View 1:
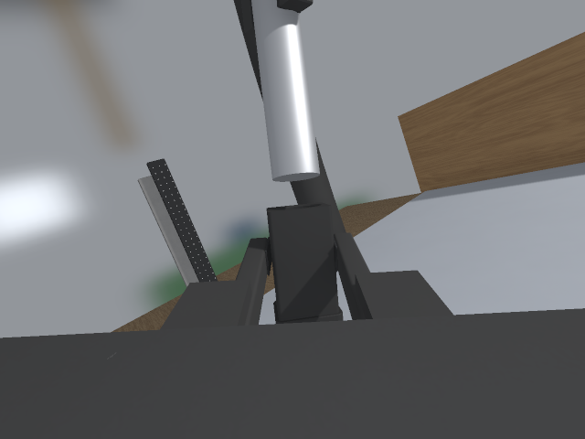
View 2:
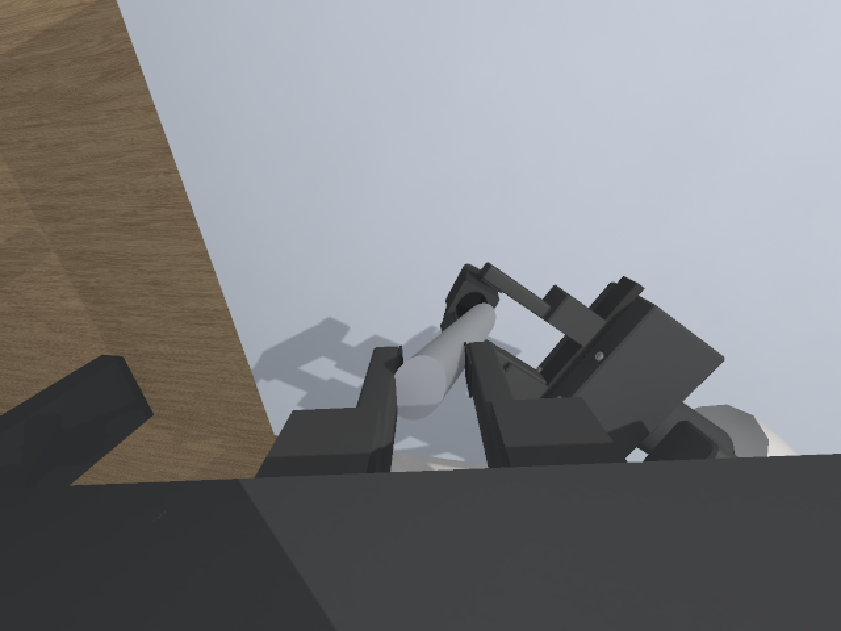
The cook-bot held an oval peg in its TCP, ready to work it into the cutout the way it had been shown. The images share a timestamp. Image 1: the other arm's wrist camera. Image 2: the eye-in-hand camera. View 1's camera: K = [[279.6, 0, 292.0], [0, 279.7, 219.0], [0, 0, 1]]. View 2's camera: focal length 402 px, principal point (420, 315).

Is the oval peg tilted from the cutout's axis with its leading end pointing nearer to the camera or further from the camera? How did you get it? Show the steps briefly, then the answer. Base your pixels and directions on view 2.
Leading end at (479, 322)
50 mm back along its center line: (455, 347)
If it were straight, that would be at (480, 360)
The difference has a component of 12.1 px nearer to the camera
At about 2.55 px/mm, that's 12.1 / 2.55 = 4.7 mm
Its rear end leans asin(4.7 / 50) = 5° that way, so its leading end points further from the camera
Answer: further
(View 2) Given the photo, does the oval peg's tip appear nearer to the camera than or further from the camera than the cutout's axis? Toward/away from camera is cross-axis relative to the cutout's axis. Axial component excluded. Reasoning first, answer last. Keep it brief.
View 2: leading end at (479, 322), cutout at (470, 311)
View 1: leading end at (296, 177), cutout at (296, 206)
Let g be the gap along the axis, d the offset away from view 2's camera, and s the offset to the right in view 2
s ≈ 4.4 mm
In view 2 it looks 5.1 mm out along the axis: 0.26 g + 0.96 d - 0.04 s = 5.1
In view 1 it looks 12.1 mm out along the axis: 1.0 g - 0.06 d - 0.08 s = 12.1
Solving: g = 12.6 mm, d = 2.1 mm
Answer: further
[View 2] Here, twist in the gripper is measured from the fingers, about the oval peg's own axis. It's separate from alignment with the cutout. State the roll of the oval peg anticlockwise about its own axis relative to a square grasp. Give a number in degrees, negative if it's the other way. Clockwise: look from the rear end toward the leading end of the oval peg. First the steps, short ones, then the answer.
Across its leading end, its midline runs from (466, 314) to (491, 329)
Square in the fingers, that would run from (464, 321) to (493, 322)
So it's rolled about 33° clockwise
Answer: -33
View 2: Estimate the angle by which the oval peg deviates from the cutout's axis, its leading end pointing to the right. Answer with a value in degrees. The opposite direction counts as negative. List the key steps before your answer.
Leading end at (479, 322)
50 mm back along its center line: (455, 347)
If it were straight, that would be at (480, 360)
The difference has a component of 25.2 px to the left
At about 2.73 px/mm, that's 25.2 / 2.73 = 9.2 mm
Its rear end leans asin(9.2 / 50) = 11° that way, so its leading end points to the right
Answer: 11
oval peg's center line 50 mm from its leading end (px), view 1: (282, 62)
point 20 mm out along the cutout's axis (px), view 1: (292, 160)
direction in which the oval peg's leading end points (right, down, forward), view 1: [0.12, 0.99, -0.07]
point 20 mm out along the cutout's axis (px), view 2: (470, 322)
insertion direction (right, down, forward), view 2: [0.13, -0.27, 0.95]
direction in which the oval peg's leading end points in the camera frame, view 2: [0.31, -0.17, 0.93]
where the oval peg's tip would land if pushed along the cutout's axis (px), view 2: (479, 315)
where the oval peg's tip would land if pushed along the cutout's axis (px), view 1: (299, 207)
